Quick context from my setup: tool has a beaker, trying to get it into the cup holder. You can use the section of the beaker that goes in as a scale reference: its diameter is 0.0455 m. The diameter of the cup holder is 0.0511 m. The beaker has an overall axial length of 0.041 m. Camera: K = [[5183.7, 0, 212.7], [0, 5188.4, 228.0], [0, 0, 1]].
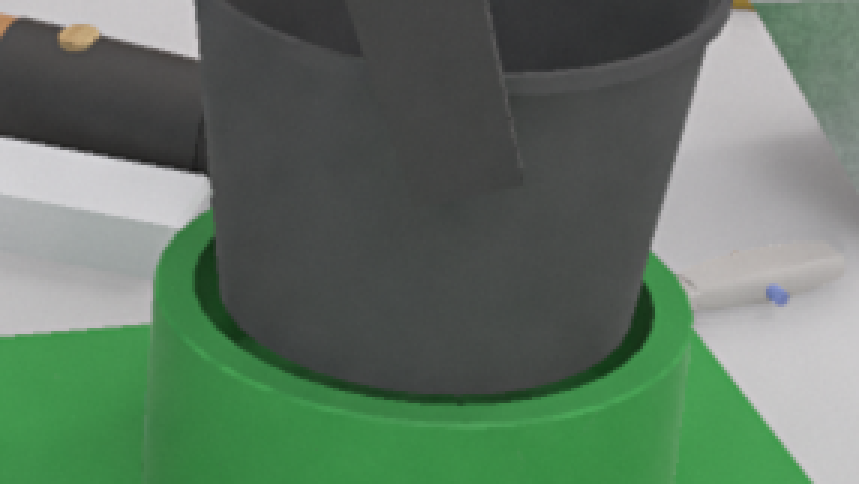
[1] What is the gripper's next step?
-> It's lined up and straight, so guide it straight in.
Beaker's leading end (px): (425, 294)
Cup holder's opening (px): (424, 292)
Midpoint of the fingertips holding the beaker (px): (456, 52)
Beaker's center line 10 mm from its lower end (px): (432, 213)
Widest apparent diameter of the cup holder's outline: 462 px
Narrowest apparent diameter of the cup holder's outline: 213 px
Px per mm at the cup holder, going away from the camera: 4.2
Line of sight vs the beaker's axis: 62.6°
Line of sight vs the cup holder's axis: 62.5°
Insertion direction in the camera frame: [-0.06, 0.89, 0.45]
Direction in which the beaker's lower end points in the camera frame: [-0.06, 0.89, 0.45]
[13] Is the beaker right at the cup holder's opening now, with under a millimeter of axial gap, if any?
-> Yes
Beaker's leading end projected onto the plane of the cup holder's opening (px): (424, 296)
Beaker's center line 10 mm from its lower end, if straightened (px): (432, 213)
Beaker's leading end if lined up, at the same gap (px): (424, 290)
